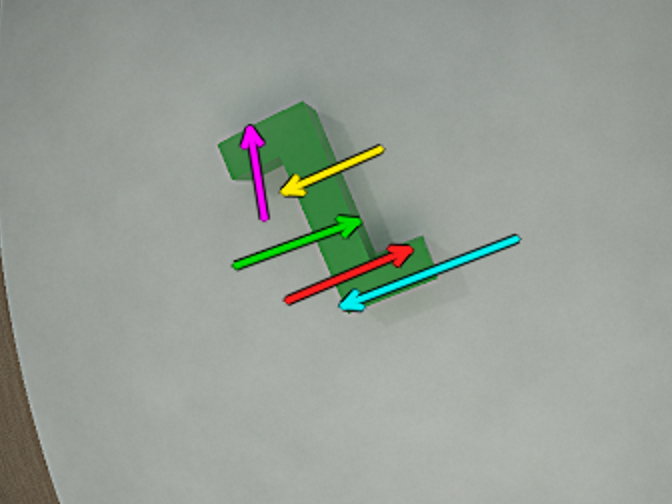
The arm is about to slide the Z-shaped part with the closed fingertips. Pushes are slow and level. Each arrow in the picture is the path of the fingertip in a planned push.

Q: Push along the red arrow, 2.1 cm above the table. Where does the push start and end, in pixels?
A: From [288, 300] to [408, 249]

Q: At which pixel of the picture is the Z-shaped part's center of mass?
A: [330, 206]

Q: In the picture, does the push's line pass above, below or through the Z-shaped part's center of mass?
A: Below it

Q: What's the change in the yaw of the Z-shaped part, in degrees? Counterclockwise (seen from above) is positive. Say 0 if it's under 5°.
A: 36
